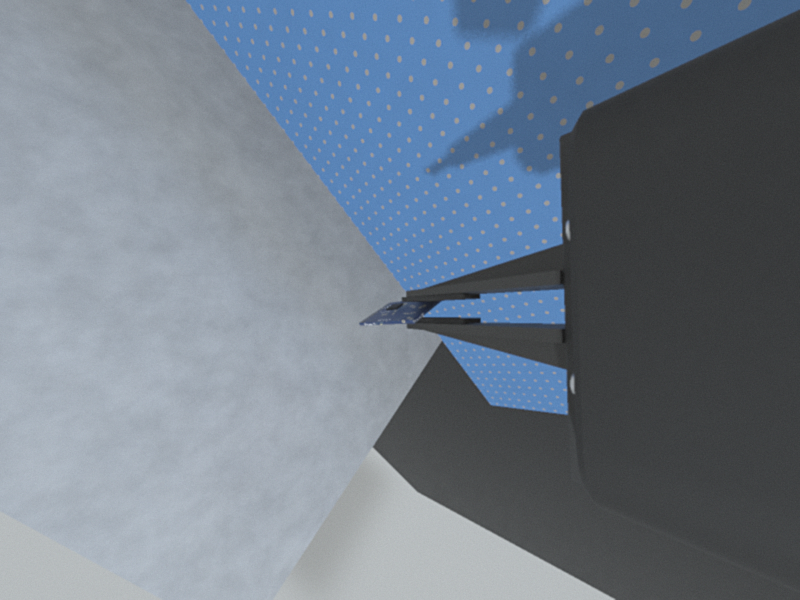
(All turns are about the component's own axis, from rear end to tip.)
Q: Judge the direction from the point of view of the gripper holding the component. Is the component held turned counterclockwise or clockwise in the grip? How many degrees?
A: counterclockwise, 27°
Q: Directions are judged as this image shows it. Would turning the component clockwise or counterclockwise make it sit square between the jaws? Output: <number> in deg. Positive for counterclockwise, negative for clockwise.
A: -27
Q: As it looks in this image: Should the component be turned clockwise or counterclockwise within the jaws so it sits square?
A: clockwise
